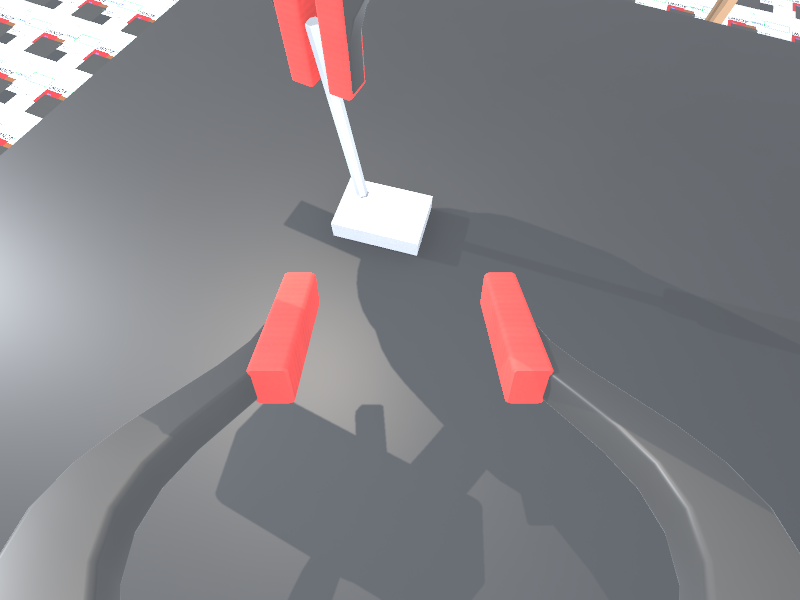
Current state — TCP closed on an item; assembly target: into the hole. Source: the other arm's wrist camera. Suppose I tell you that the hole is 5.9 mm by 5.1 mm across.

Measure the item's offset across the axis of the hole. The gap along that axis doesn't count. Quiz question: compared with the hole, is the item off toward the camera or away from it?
Toward it
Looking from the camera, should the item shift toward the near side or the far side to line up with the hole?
Far side
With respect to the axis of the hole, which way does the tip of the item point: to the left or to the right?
Right
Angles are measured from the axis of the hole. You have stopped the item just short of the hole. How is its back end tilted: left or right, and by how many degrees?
Left, 7°
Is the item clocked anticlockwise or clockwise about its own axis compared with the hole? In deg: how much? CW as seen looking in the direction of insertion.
Hard to tell from this view: somewhere between 12° clockwise and 16° anticlockwise. A closer look or another angle would help.
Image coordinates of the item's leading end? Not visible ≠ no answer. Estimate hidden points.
(362, 193)
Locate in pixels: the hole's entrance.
(363, 193)
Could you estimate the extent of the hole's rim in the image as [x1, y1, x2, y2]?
[357, 188, 368, 197]
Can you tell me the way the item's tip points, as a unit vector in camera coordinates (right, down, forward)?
[0.10, 0.42, 0.90]
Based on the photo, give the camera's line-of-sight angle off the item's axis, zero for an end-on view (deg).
41
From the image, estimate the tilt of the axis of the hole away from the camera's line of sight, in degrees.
40
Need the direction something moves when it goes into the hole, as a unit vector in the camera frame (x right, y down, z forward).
[-0.02, 0.43, 0.90]
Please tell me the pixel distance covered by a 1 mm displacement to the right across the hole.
2.1
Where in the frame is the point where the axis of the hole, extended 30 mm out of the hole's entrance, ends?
(358, 145)
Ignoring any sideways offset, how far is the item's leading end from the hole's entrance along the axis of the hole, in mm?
9.1 mm
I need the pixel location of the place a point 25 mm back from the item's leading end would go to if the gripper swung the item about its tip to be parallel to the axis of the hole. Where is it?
(357, 151)
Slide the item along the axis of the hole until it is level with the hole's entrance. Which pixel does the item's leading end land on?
(363, 205)
